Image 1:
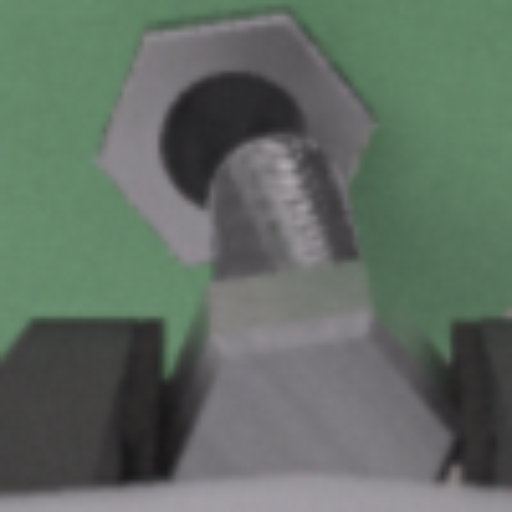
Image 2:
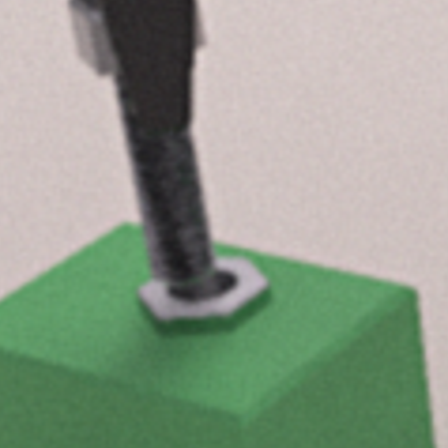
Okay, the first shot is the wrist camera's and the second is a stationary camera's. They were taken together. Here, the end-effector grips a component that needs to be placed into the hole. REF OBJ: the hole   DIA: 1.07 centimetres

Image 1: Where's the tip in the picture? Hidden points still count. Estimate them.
(278, 200)
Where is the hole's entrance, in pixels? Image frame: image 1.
(234, 144)
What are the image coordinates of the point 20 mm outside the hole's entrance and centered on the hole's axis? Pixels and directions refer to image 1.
(232, 231)
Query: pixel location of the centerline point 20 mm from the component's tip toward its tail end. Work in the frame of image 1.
(292, 303)
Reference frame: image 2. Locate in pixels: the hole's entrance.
(202, 285)
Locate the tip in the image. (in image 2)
(184, 269)
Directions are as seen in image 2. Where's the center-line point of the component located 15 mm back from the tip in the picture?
(166, 178)
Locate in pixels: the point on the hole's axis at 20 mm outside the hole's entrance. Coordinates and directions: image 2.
(183, 161)
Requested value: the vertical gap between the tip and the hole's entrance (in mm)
5
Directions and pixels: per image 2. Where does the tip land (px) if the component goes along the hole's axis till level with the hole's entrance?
(189, 297)
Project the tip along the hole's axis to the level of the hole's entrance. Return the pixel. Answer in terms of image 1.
(277, 180)
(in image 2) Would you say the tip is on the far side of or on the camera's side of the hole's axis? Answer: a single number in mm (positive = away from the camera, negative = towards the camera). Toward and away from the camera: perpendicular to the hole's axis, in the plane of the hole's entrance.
-3
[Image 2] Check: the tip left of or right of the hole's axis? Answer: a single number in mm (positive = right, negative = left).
-2
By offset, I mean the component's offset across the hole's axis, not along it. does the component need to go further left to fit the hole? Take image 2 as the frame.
no
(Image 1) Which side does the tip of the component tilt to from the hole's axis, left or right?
Left
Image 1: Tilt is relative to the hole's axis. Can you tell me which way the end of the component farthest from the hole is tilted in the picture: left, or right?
Right
